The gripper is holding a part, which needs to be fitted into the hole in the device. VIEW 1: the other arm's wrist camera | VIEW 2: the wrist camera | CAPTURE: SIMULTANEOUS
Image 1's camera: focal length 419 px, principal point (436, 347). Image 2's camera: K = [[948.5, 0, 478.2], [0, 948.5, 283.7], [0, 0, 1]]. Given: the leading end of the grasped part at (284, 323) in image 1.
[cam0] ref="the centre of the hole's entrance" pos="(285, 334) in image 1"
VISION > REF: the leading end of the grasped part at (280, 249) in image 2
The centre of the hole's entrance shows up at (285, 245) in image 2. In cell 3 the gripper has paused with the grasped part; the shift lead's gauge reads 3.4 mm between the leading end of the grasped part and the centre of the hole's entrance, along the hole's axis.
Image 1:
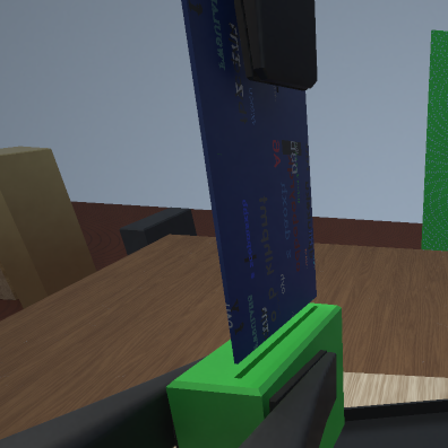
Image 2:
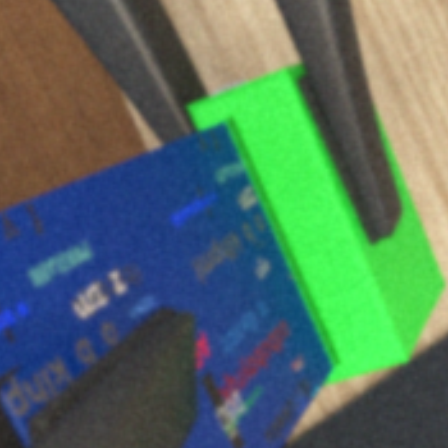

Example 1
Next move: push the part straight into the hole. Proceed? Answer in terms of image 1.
Yes. It's lined up and straight, so guide it straight in.
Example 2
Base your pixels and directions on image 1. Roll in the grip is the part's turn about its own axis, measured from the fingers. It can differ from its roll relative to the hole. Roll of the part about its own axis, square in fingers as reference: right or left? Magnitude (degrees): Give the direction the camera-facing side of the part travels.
24° right
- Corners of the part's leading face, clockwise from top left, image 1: (237, 361), (312, 298), (315, 298), (241, 362)
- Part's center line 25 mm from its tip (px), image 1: (276, 235)
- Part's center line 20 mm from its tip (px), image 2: (244, 280)
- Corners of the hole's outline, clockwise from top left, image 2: (226, 121), (234, 118), (341, 361), (333, 363)
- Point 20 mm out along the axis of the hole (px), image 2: (250, 276)
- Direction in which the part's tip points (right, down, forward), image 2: [0.12, -0.31, 0.94]
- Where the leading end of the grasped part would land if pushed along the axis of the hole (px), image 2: (285, 244)
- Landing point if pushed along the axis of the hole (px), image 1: (285, 334)
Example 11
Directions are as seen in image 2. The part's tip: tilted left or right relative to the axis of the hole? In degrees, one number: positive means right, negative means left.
0
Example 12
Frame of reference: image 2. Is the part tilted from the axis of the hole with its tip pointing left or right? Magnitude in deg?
0°
